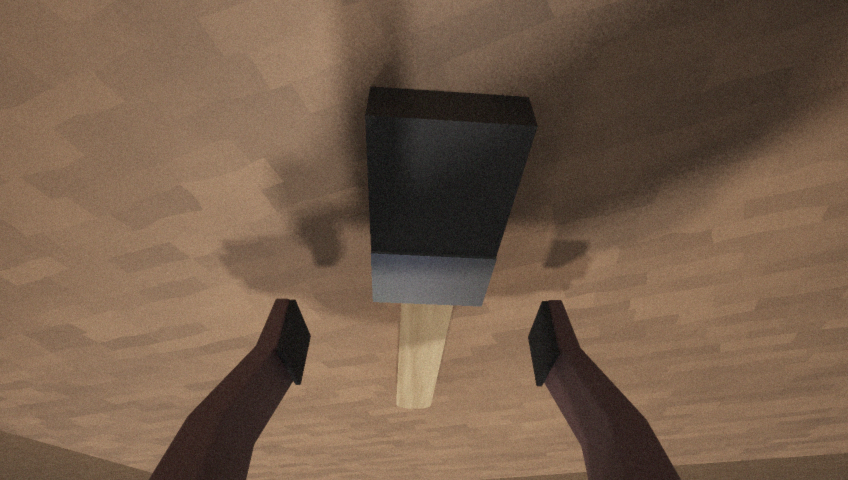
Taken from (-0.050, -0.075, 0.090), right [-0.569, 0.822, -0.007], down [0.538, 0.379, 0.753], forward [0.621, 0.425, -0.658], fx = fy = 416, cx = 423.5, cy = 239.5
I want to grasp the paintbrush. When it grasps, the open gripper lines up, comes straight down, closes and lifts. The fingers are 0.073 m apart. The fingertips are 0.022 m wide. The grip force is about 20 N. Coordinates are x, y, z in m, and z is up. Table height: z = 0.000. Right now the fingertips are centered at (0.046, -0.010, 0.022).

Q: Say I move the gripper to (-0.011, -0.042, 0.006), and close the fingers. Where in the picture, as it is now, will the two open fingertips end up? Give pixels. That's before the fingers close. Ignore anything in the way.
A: (281, 107) and (607, 108)

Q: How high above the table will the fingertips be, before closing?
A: 0.006 m

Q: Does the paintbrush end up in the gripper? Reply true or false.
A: true

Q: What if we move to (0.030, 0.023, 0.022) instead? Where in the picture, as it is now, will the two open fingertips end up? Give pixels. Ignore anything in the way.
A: (420, 327) and (644, 328)

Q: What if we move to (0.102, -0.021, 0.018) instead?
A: (226, 362) and (410, 363)
